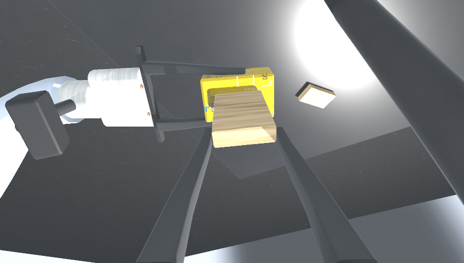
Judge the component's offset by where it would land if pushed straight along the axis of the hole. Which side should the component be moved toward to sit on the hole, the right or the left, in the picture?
left

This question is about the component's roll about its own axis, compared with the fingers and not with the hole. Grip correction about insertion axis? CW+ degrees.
+4°

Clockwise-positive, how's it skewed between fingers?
-4°

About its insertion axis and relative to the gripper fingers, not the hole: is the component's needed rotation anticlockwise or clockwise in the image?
clockwise

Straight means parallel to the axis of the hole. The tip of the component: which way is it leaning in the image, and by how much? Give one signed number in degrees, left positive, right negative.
2°

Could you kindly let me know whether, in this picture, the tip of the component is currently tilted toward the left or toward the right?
The tip is tilted toward the left.

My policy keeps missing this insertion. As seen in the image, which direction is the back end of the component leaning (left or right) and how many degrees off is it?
Right, 2 degrees

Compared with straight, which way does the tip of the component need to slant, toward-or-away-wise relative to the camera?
Away from the camera

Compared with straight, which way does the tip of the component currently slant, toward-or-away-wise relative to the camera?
Toward the camera
